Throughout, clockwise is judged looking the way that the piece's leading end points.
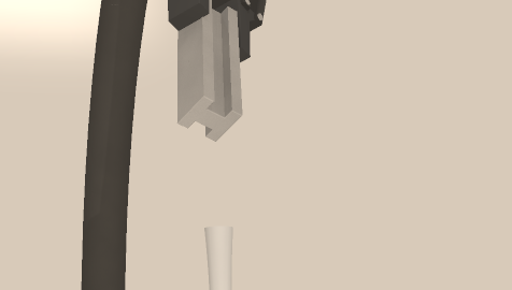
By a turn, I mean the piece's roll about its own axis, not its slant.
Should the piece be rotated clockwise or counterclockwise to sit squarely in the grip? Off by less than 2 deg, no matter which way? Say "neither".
counterclockwise
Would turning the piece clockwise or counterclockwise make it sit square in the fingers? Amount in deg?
19 deg counterclockwise
